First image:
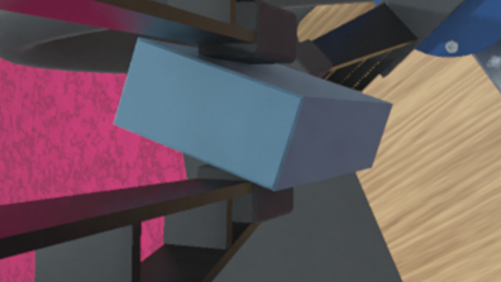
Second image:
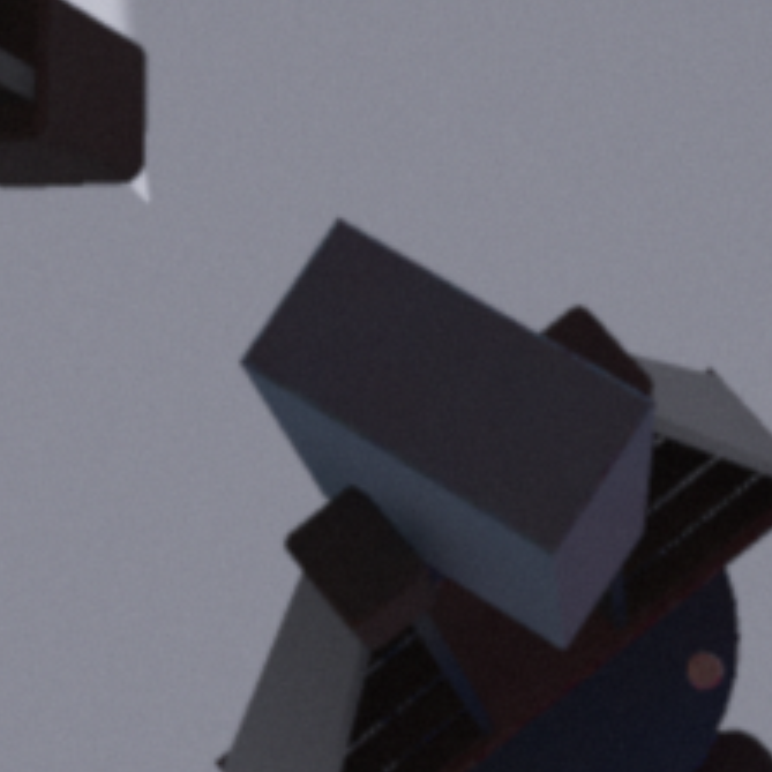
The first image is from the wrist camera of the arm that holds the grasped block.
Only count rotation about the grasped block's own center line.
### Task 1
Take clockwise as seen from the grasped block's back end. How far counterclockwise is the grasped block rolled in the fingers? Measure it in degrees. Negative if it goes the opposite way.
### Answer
-18

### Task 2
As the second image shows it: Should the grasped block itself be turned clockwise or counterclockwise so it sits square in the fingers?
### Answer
clockwise

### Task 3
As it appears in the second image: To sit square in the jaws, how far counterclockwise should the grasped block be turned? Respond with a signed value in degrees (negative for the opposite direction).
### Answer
-18
